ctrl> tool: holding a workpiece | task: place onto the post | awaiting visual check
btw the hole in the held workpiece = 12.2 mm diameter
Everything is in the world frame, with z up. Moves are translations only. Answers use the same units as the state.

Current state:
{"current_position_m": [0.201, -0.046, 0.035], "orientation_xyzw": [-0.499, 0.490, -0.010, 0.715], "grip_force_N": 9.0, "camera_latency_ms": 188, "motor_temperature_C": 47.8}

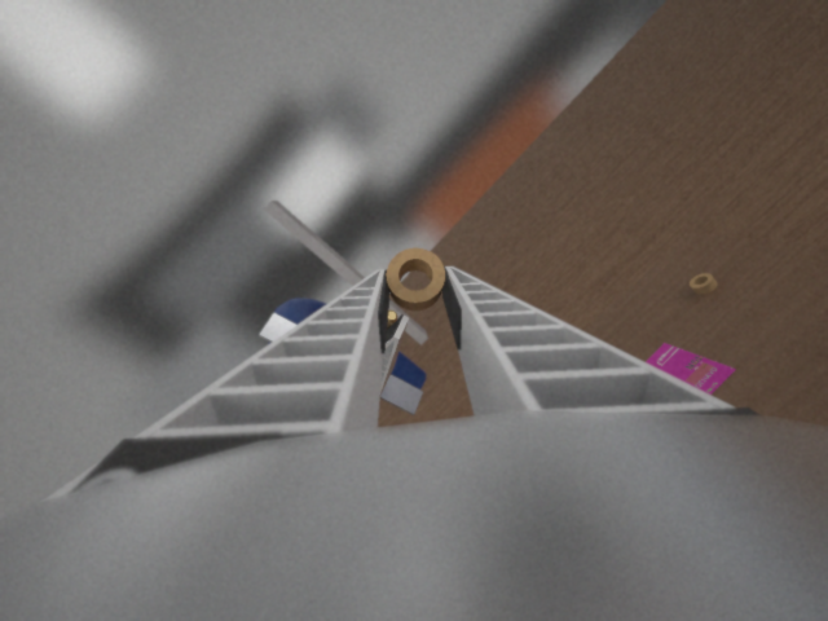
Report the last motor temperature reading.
47.8 C
